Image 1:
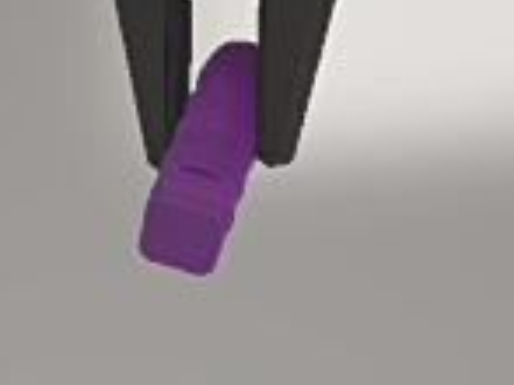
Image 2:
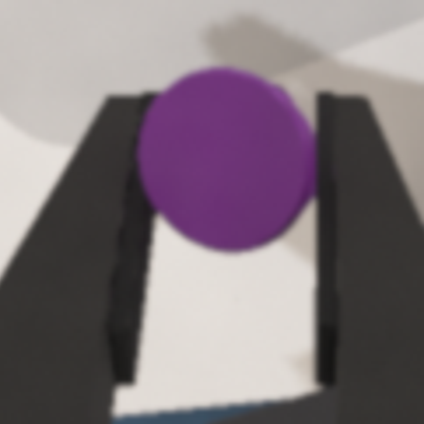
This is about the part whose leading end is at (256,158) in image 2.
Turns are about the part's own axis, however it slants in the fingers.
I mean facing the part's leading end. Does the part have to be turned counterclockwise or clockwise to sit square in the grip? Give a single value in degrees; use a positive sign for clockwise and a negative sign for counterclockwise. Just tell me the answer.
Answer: -26
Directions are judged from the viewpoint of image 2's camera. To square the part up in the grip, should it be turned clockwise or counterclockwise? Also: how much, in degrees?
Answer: 26 degrees clockwise
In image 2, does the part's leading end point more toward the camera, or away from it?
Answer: Away
